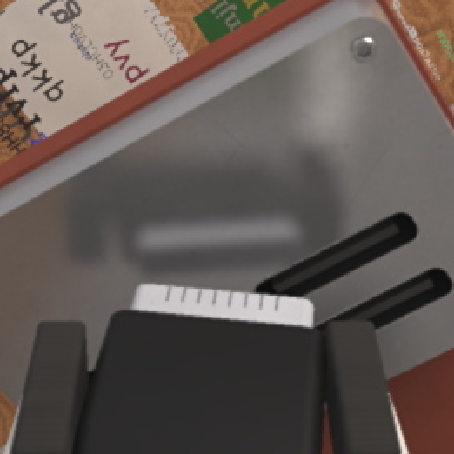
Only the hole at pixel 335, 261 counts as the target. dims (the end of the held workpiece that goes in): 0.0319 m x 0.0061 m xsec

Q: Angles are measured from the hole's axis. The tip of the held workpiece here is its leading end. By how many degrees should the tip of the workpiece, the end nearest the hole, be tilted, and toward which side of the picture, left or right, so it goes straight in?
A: 9° to the left
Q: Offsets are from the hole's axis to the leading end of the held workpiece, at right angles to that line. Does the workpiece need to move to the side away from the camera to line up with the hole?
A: No
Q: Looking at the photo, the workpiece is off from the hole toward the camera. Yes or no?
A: No
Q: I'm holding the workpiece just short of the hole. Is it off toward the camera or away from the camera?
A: It's off away from the camera.
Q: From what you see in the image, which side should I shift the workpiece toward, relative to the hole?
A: The right
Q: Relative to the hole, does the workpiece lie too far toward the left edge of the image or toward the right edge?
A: It lies too far toward the left edge.
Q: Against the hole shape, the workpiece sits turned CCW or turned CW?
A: CW
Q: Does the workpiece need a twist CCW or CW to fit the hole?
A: It needs a 32° twist CCW.
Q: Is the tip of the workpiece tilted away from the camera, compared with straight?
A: No
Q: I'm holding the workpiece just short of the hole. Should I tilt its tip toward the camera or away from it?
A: Away from the camera.
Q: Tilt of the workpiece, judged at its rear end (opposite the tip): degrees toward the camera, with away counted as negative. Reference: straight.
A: -6°
